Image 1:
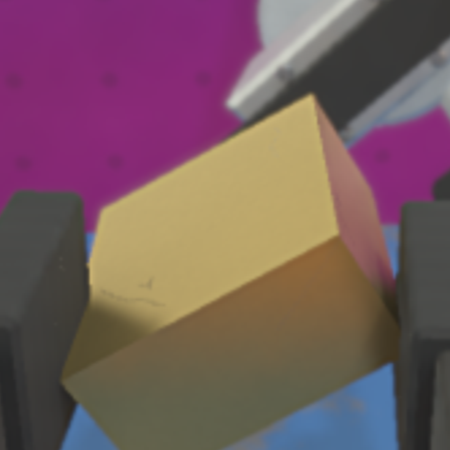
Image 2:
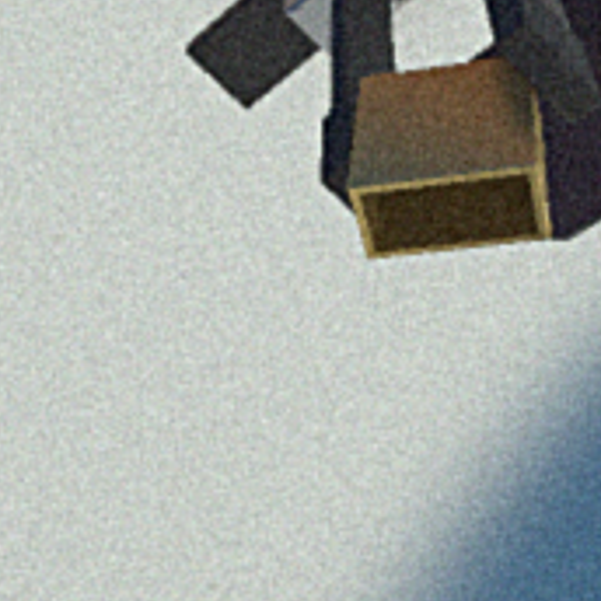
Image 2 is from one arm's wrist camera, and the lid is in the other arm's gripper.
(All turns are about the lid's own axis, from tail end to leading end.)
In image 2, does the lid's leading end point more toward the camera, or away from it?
toward

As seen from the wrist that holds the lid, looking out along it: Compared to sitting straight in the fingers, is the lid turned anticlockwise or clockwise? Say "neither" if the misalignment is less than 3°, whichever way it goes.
anticlockwise

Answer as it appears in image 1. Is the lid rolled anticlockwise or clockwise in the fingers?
anticlockwise

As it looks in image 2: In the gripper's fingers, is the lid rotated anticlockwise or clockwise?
clockwise
